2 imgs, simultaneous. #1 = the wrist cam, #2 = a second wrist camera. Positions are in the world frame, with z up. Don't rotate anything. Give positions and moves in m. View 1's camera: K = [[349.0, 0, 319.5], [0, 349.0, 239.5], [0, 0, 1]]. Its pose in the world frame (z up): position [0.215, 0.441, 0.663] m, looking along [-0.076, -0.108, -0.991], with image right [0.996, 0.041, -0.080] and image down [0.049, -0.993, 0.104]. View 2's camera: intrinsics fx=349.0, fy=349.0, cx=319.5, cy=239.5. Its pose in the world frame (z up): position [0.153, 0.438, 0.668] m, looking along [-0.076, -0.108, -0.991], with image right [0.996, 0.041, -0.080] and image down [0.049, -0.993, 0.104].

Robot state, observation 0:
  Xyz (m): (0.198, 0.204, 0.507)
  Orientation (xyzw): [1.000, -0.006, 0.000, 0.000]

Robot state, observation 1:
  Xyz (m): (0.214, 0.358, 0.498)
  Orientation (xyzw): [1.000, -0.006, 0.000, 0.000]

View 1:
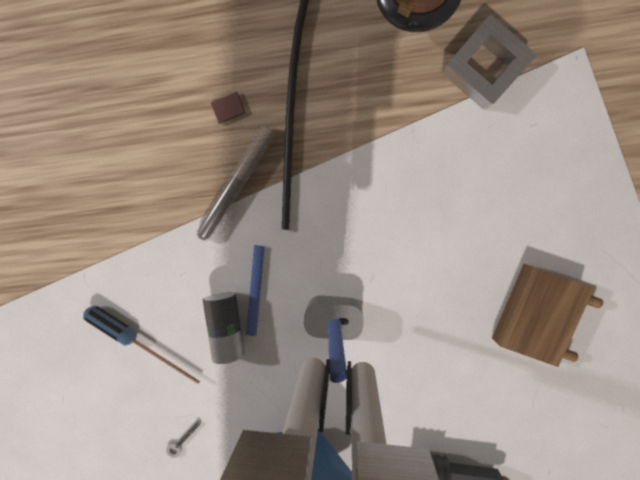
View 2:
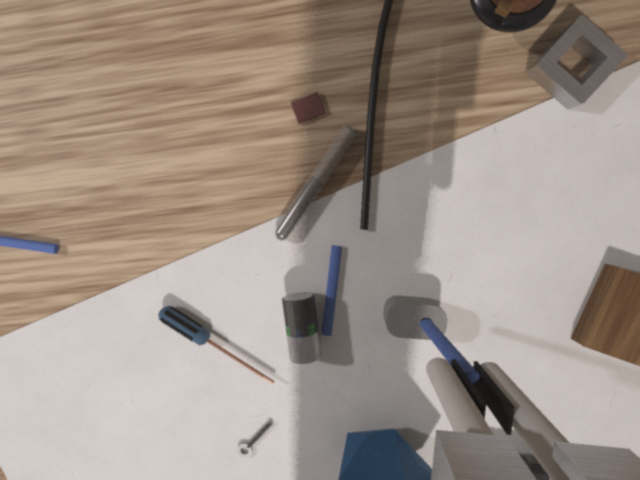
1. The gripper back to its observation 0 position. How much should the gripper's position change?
(-0.016, -0.154, 0.009)
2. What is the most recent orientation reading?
[1.000, -0.006, 0.000, 0.000]
